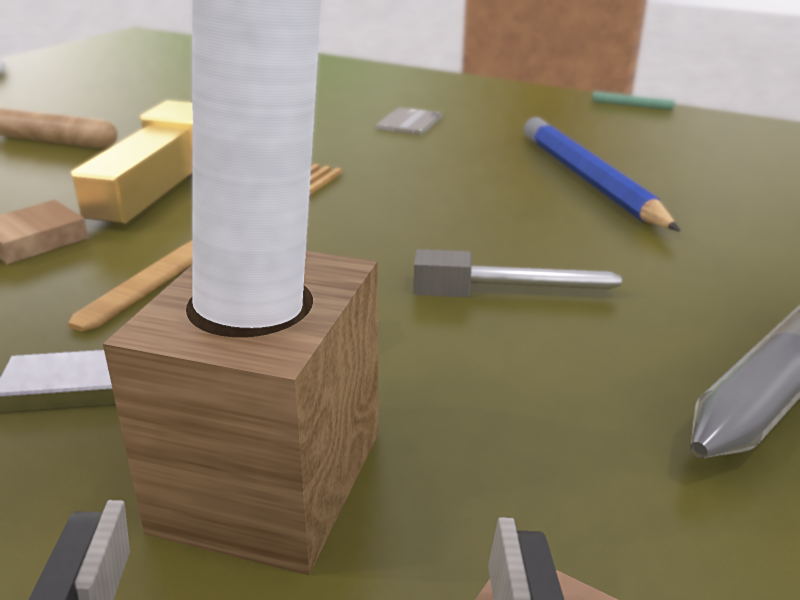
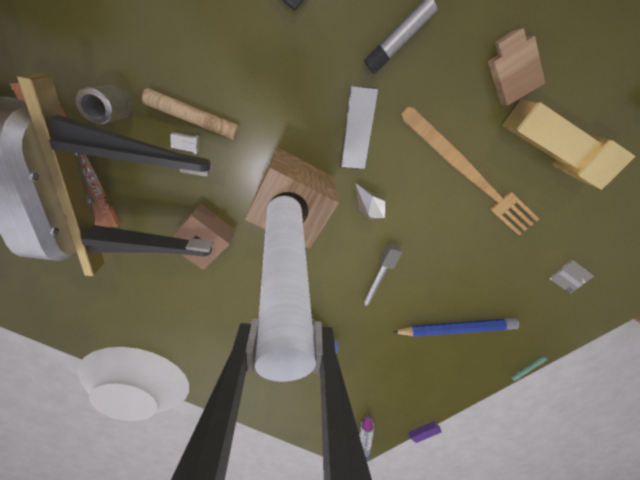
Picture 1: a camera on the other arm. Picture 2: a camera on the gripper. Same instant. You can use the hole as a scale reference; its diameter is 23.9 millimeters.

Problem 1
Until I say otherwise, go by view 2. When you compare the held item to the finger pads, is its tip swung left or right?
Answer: left
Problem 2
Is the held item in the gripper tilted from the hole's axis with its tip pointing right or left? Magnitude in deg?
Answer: left, 5°
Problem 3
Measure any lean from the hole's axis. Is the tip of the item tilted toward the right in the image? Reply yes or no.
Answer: no
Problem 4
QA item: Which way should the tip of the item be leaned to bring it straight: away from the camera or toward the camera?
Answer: The tip should be leaned 6° away from the camera.
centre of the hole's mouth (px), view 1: (250, 303)
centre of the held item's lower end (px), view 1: (248, 302)
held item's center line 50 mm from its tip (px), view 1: (256, 22)
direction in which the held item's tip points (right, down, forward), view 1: [-0.11, 0.90, 0.42]
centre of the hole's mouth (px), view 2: (288, 210)
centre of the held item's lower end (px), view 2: (284, 211)
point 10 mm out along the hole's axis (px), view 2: (287, 218)
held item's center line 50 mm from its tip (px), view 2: (284, 269)
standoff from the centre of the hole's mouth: 2 mm
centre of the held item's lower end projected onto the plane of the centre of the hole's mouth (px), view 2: (284, 210)
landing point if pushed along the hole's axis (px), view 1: (248, 309)
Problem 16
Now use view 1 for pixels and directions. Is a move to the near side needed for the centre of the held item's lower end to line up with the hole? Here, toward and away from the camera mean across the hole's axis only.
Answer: no
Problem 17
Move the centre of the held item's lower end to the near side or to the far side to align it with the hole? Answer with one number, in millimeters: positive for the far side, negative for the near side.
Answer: 2
